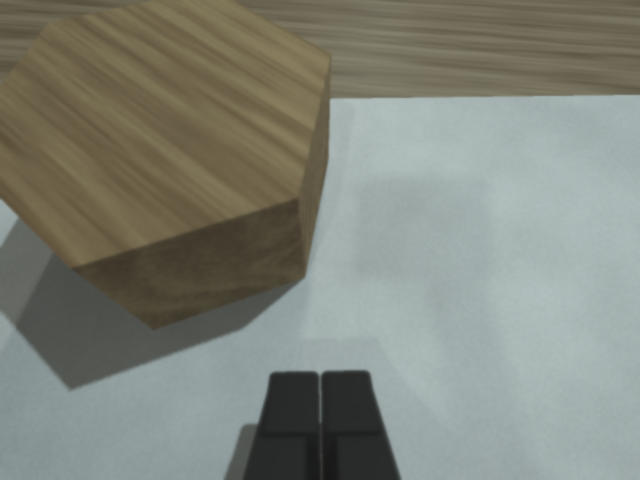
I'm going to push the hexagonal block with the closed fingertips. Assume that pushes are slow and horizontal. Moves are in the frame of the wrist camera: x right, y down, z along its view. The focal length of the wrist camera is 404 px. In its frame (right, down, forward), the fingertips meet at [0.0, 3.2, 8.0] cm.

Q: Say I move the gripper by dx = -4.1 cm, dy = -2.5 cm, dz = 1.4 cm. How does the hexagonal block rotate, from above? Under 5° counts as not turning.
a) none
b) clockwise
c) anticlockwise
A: b

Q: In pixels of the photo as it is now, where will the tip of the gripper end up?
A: [142, 268]

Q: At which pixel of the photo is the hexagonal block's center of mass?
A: [182, 155]

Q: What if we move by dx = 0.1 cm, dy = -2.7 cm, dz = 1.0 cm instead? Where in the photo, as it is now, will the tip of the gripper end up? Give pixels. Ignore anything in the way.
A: [324, 259]
